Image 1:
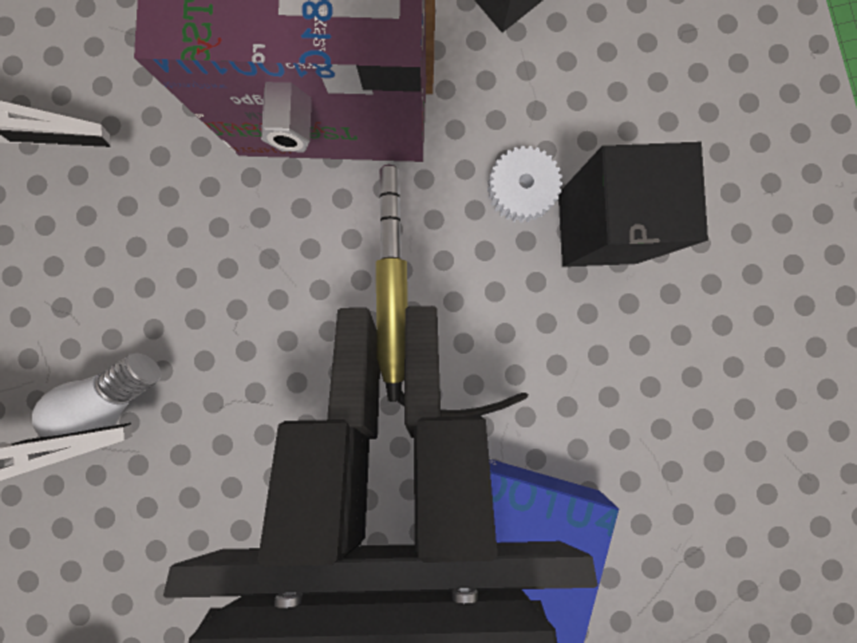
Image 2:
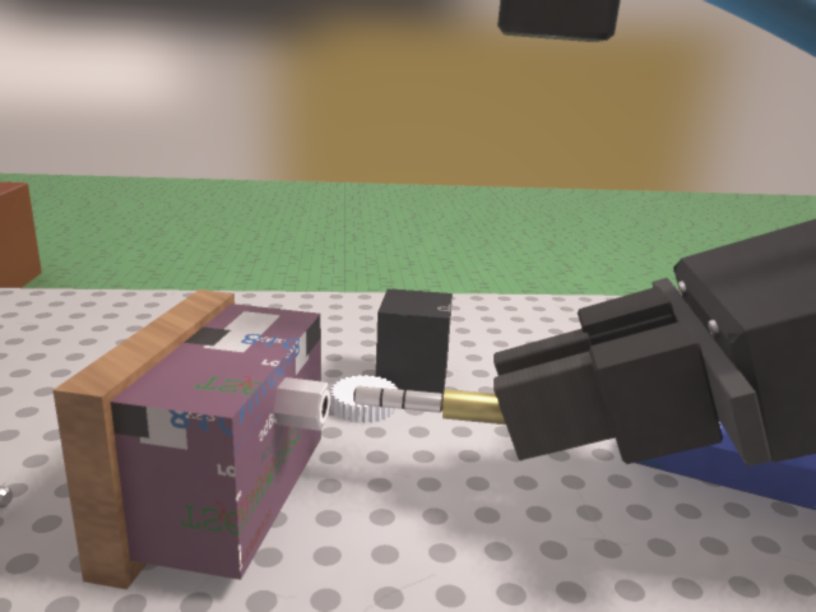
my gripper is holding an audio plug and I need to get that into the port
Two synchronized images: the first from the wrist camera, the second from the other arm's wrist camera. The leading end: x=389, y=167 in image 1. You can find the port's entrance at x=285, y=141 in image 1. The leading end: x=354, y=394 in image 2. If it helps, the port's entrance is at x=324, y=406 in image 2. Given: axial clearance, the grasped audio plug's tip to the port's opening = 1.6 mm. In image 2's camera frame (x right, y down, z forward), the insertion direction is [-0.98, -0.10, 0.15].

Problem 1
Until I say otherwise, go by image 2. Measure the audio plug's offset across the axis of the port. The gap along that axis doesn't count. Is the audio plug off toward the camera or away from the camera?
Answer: away from the camera

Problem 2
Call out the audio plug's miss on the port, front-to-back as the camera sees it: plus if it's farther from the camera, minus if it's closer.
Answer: +30 mm

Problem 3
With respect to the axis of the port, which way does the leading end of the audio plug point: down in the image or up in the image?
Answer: Down

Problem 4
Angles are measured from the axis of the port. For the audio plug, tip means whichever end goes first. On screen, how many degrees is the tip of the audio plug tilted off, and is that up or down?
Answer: 1.6°, down

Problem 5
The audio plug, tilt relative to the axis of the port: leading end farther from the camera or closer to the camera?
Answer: Closer

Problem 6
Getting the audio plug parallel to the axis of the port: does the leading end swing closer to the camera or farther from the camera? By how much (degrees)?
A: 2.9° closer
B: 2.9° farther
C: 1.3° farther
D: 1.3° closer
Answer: B
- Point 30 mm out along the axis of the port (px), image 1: x=280, y=245
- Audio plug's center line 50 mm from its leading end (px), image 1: x=392, y=325
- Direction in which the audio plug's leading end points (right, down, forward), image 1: [-0.02, -1.00, 0.03]
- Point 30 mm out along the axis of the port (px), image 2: x=426, y=420
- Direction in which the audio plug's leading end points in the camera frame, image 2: [-0.99, -0.08, 0.10]
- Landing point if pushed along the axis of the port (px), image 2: x=349, y=394
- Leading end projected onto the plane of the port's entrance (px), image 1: x=389, y=162

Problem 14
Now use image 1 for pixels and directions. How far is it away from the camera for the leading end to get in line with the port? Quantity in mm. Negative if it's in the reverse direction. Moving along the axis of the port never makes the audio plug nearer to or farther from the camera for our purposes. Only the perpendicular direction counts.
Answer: -3

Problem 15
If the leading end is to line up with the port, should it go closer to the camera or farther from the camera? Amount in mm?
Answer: Closer, 3 mm

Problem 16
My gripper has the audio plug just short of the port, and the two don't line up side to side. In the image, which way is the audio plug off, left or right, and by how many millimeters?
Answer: Right, 30 mm

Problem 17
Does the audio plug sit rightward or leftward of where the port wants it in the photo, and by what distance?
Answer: Rightward, 30 mm
